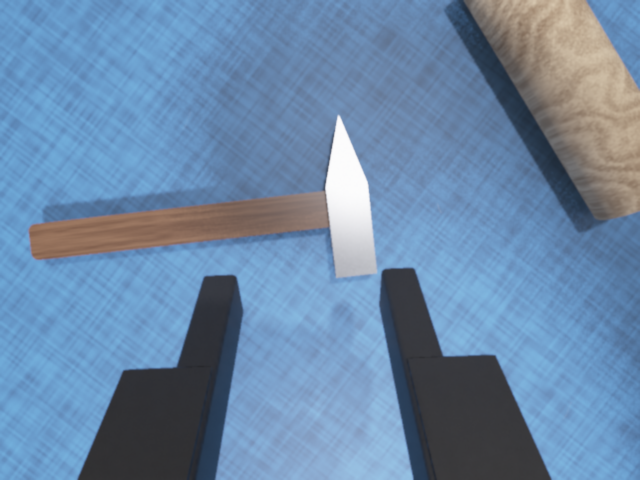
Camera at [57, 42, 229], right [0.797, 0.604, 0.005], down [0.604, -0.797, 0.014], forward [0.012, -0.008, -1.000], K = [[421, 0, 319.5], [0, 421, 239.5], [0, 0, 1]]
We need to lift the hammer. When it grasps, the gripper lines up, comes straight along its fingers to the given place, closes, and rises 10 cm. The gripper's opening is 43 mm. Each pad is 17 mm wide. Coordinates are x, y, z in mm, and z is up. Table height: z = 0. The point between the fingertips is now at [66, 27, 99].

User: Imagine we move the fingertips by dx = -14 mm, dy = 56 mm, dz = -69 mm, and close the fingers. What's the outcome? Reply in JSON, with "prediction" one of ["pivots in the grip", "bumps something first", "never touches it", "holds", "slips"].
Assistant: {"prediction": "never touches it"}

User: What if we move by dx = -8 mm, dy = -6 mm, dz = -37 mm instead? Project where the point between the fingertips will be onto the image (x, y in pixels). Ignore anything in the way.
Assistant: [287, 277]

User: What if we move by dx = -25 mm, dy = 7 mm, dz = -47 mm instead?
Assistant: [275, 226]

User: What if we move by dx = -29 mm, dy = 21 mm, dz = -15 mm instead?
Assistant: [280, 186]

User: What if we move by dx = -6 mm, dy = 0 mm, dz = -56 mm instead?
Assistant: [301, 266]

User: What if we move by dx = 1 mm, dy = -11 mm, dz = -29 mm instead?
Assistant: [296, 305]

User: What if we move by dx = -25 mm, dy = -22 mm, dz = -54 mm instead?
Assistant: [236, 278]

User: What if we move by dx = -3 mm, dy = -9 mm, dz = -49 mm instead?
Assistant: [292, 288]
